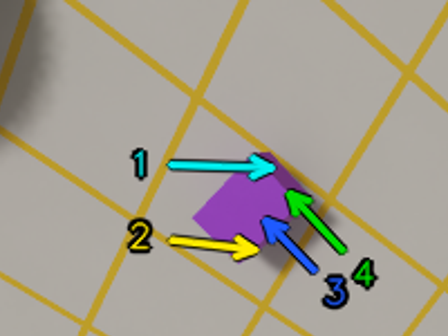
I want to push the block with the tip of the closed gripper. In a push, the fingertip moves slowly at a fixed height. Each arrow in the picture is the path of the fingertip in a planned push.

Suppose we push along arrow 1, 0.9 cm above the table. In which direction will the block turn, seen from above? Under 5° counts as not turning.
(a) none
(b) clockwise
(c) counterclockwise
b
